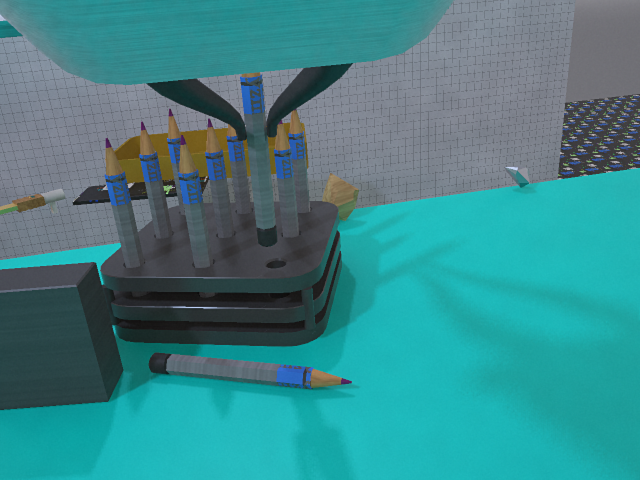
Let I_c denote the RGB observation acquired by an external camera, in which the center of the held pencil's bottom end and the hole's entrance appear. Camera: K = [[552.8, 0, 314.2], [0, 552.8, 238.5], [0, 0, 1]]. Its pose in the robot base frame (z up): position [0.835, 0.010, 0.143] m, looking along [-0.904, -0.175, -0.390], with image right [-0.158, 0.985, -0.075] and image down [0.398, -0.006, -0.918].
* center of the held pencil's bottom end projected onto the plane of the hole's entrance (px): (270, 266)
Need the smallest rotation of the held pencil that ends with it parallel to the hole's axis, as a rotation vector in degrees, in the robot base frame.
[2, -2, 0]
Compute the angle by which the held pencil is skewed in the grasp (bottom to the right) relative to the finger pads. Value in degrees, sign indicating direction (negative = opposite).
-1.1
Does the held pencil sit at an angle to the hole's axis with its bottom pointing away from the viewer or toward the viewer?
away
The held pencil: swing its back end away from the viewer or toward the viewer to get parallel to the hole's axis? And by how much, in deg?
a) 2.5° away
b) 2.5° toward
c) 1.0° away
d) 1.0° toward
a
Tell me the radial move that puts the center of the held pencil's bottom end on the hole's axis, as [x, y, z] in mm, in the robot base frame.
[-3.3, 1.7, 0.0]
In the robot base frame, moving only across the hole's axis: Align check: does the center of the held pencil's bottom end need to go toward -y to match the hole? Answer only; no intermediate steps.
no
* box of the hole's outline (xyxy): [266, 258, 286, 267]
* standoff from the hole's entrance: 11 mm
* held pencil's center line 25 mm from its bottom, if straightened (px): (261, 189)
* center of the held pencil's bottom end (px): (268, 243)
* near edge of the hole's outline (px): (276, 267)
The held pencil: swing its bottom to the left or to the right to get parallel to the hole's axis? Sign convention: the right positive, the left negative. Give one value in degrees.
+0.9
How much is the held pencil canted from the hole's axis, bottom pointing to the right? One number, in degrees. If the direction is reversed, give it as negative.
-0.9
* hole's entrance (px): (276, 263)
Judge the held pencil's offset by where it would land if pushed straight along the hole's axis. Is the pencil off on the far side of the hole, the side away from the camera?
No
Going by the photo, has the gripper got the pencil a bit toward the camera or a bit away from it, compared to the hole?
A bit toward the camera, 3 mm.
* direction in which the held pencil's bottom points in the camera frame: [0.06, 0.90, 0.43]
